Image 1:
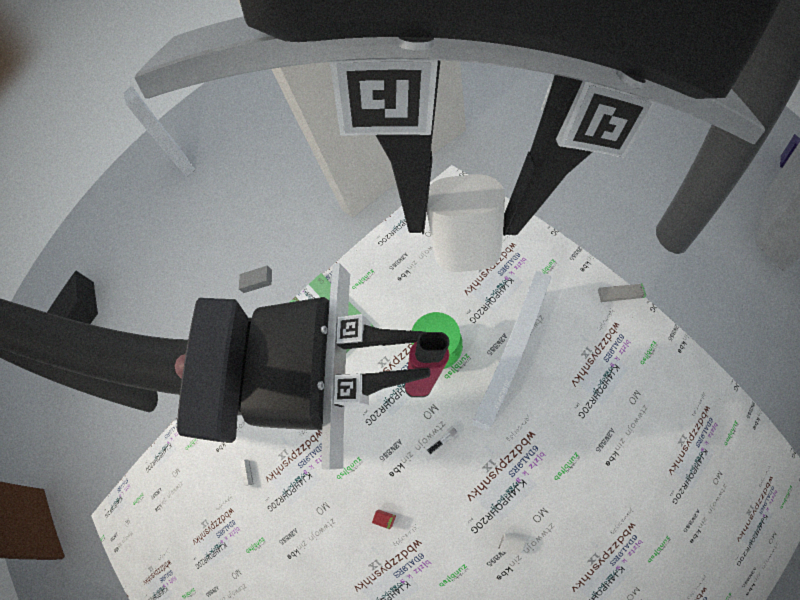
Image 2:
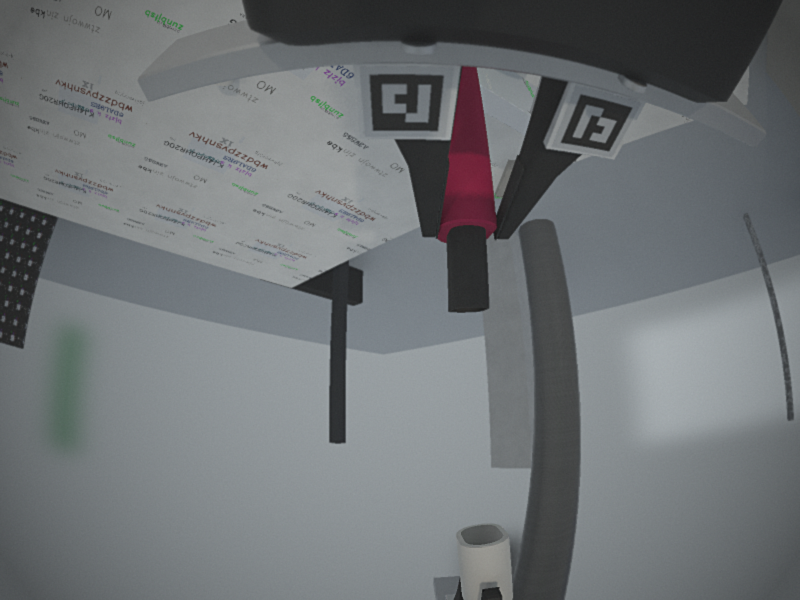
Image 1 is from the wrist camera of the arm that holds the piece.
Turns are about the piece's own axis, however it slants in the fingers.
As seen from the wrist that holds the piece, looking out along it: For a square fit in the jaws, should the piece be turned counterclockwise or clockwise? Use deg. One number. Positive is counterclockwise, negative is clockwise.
1
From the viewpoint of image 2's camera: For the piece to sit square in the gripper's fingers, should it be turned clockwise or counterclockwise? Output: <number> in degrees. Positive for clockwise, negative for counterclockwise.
1
